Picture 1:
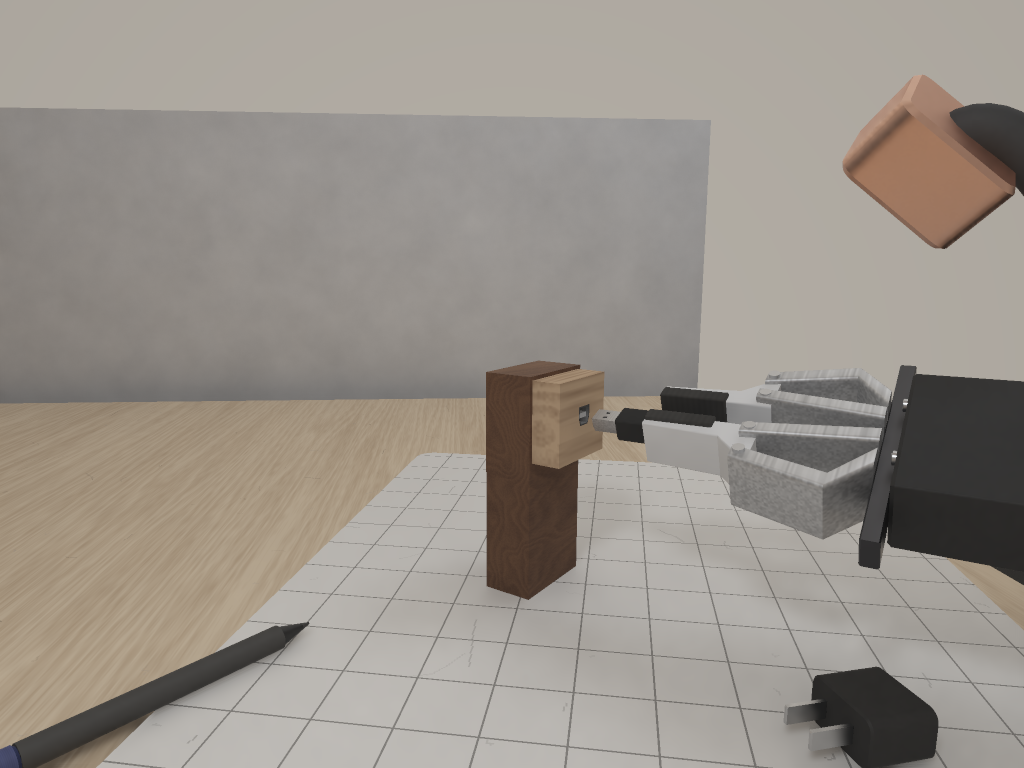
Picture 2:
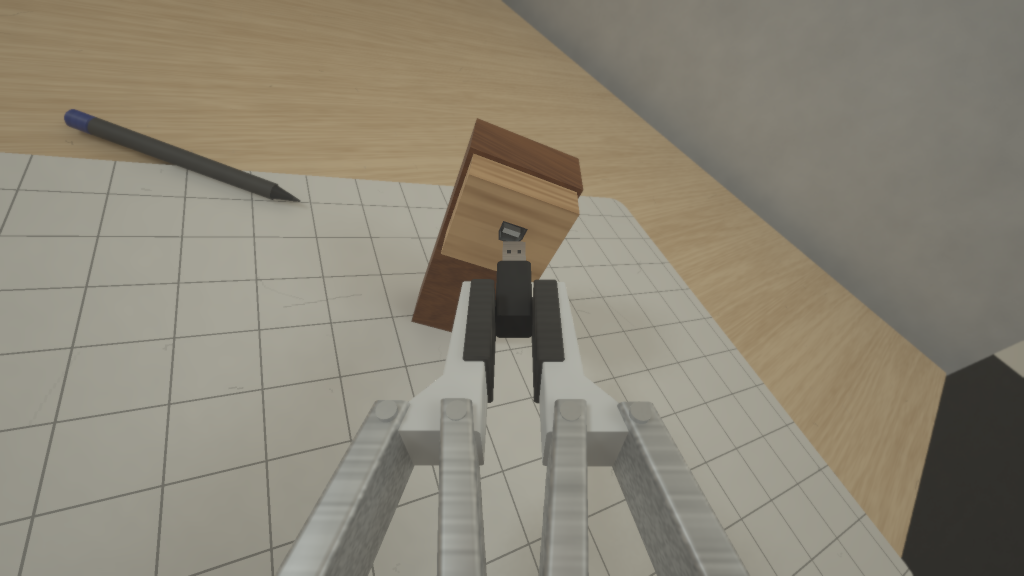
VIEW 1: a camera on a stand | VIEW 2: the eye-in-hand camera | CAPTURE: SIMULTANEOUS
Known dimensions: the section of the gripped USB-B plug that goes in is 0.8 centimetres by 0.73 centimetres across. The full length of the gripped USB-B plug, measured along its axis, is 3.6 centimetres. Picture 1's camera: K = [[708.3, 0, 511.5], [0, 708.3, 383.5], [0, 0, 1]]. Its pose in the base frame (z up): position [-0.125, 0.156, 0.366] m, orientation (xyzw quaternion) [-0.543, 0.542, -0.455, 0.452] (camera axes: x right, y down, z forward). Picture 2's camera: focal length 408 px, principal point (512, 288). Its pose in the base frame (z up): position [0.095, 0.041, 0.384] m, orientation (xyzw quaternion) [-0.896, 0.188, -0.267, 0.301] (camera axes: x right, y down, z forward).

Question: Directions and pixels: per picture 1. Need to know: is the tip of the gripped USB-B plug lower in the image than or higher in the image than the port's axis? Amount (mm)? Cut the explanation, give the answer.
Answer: 1.6 mm lower
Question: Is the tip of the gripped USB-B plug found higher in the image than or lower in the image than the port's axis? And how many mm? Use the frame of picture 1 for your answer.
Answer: 1.6 mm lower
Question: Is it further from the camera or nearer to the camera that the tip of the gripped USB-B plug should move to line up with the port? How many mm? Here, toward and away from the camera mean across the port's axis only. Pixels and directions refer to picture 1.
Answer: 2.7 mm nearer
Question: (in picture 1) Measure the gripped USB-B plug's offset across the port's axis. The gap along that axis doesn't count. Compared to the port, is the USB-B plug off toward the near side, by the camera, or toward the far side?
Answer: Toward the far side, 2.7 mm.
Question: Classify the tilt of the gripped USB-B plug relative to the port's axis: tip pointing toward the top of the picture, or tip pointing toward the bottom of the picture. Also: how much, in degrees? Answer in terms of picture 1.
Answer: 1.0° down
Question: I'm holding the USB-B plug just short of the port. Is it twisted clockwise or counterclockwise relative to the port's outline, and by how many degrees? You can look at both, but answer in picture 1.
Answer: Counterclockwise, 21.4 degrees.
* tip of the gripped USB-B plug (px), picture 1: (596, 420)
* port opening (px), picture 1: (584, 415)
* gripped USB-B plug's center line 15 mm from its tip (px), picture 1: (627, 424)
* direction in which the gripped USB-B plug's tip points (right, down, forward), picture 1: [-0.84, -0.09, 0.53]
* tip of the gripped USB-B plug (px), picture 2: (514, 249)
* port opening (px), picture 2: (511, 233)
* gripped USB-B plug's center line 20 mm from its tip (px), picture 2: (513, 288)
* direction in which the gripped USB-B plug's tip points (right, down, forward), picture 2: [0.01, -0.72, 0.70]
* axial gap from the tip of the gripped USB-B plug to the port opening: 5.1 mm
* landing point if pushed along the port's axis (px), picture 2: (514, 240)
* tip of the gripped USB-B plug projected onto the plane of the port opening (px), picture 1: (586, 419)
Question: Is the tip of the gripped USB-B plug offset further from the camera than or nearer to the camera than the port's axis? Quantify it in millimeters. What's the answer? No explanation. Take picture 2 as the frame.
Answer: 2.8 mm further
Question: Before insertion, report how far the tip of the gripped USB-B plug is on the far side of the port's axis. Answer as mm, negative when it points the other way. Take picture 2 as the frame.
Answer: 2.8
